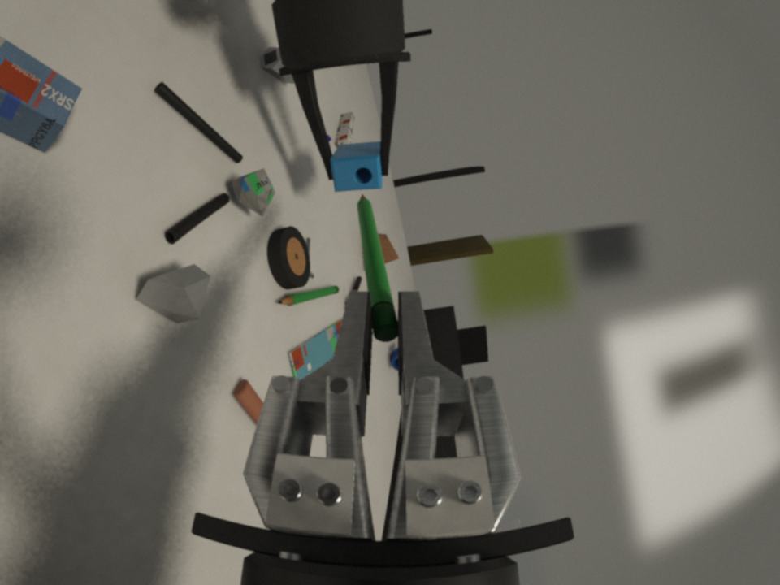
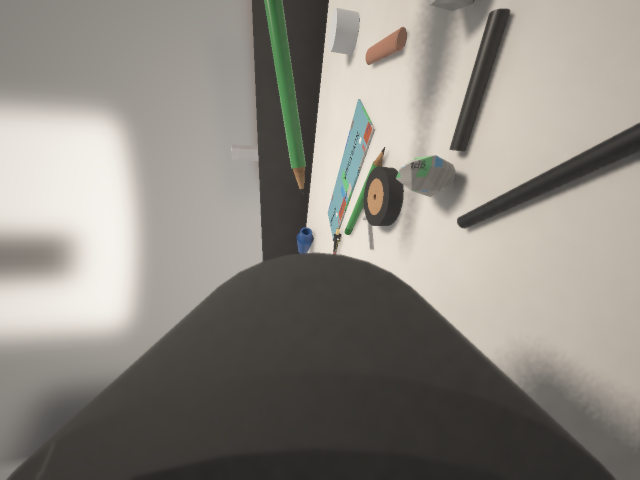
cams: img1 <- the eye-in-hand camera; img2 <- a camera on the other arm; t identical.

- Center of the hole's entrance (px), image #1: (363, 176)
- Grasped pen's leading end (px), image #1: (362, 194)
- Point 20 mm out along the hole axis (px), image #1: (361, 184)
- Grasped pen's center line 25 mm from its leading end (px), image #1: (365, 210)
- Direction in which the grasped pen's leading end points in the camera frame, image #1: [-0.13, -0.64, 0.76]
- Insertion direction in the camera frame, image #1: [0.01, -0.64, 0.76]
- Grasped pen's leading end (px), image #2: (302, 195)
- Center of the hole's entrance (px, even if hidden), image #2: (308, 260)
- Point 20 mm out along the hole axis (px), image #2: (308, 233)
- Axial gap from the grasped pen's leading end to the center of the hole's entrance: 4.53 cm
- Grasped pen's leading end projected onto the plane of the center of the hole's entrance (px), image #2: (303, 261)
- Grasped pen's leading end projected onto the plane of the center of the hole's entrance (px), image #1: (366, 173)
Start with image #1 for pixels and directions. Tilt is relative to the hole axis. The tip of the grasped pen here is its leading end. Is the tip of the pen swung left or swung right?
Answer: It's swung left.
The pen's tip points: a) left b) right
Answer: a
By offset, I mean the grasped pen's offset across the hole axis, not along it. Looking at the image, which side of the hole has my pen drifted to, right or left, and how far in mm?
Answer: Right, 2.4 mm
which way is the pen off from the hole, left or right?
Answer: right
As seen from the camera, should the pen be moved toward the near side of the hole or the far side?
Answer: far
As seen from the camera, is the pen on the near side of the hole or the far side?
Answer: near
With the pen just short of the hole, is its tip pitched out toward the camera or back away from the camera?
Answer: Back away from the camera
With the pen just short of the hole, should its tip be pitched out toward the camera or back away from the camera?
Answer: Out toward the camera
